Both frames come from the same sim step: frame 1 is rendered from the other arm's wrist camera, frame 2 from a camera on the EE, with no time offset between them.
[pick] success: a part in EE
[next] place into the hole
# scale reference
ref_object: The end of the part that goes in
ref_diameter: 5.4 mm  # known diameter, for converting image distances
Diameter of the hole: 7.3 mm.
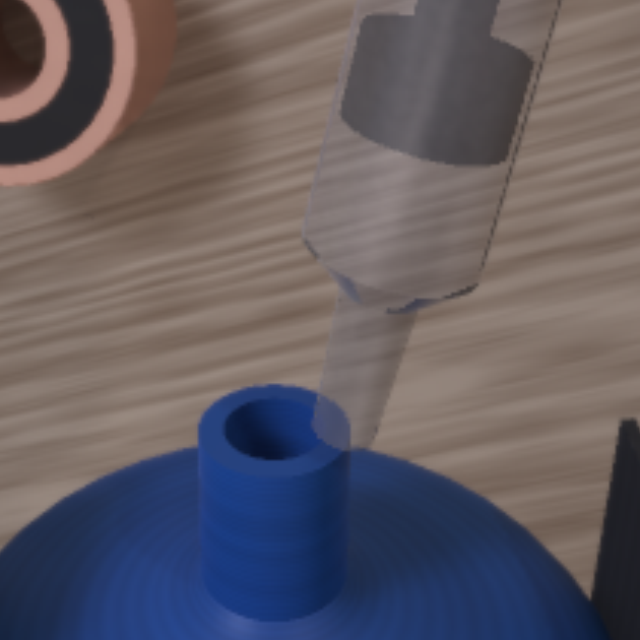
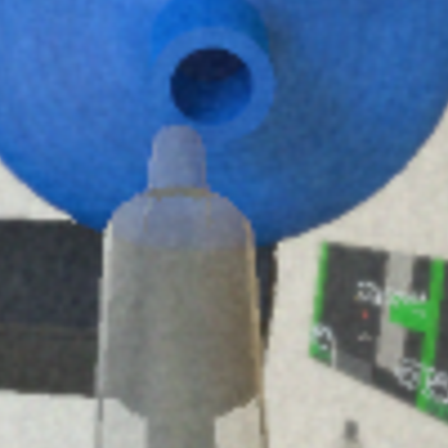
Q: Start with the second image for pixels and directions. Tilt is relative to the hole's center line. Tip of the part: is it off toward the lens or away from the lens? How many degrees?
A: Toward the lens, 12°
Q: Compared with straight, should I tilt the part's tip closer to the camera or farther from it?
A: Farther from the camera.
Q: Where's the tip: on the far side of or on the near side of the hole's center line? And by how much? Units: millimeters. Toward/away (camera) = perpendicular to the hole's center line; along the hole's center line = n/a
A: Far side, 4.6 mm
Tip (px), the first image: (343, 431)
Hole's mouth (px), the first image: (274, 427)
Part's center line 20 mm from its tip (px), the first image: (415, 161)
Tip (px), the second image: (177, 145)
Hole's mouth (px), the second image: (211, 86)
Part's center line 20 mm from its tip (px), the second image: (179, 298)
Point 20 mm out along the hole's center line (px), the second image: (217, 184)
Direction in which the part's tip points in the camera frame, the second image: [-0.01, -0.57, 0.82]
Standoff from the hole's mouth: 1.8 mm
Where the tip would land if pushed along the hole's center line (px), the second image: (177, 137)
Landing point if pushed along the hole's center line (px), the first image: (342, 454)
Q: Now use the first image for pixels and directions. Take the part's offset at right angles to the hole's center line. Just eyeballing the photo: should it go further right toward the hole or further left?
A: It should go further left.
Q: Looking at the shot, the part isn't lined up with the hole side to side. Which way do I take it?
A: Left
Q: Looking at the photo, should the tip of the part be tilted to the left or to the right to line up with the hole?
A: To the right.
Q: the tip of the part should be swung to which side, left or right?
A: right
